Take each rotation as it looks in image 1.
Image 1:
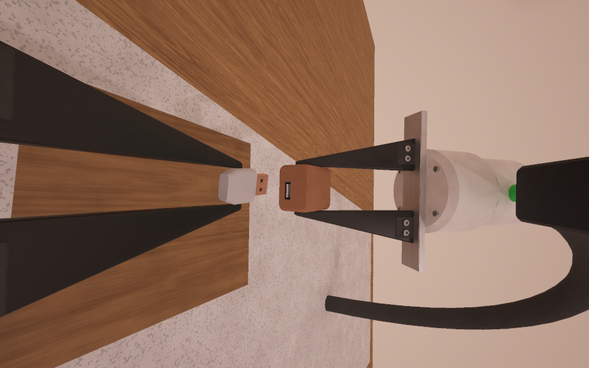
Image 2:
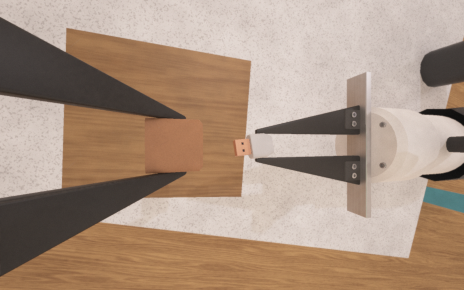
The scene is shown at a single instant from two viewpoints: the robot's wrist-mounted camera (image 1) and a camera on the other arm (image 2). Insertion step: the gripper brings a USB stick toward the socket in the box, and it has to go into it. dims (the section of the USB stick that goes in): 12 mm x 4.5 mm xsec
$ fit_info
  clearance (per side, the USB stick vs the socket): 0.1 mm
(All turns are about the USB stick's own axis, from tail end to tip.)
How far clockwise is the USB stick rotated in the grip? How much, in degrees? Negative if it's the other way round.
10.8
